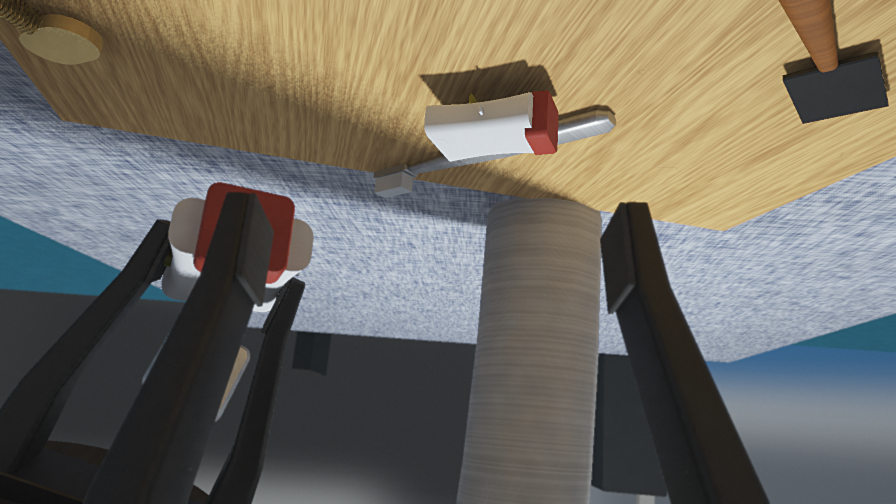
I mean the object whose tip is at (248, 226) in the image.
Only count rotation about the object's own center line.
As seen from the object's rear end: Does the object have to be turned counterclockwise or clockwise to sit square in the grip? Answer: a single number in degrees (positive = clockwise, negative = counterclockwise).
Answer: -17
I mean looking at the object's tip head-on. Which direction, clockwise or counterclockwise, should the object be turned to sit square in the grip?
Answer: Clockwise
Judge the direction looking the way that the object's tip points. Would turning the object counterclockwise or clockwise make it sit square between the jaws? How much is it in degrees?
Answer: Counterclockwise, 17 degrees
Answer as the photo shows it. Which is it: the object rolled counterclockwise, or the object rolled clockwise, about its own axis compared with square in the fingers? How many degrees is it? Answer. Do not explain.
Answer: Counterclockwise, 17 degrees
